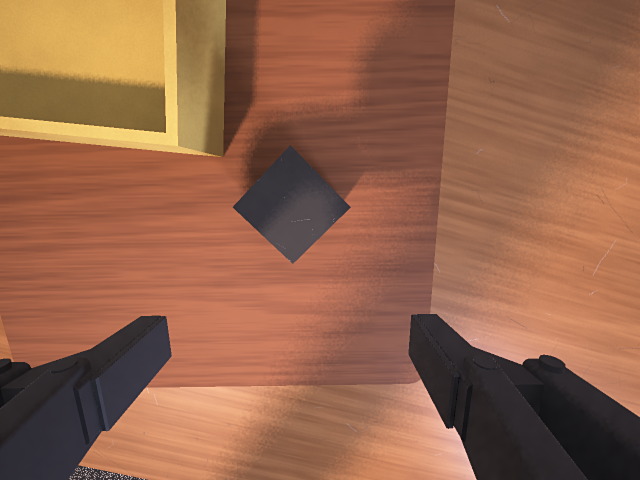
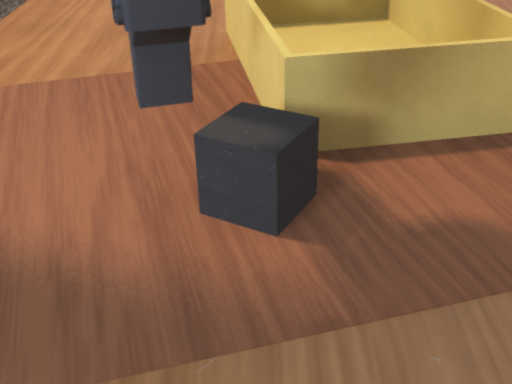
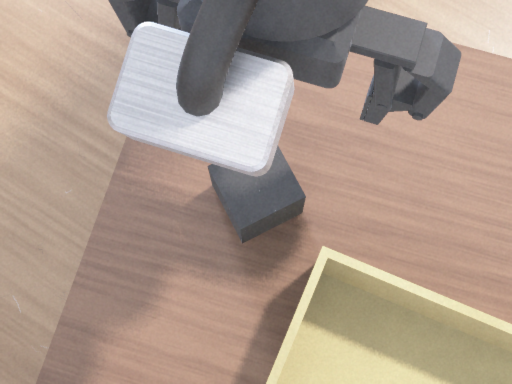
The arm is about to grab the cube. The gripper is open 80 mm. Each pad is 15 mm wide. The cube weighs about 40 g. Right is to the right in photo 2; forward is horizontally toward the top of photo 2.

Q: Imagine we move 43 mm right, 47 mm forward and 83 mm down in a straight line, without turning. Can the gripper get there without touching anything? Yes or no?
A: No
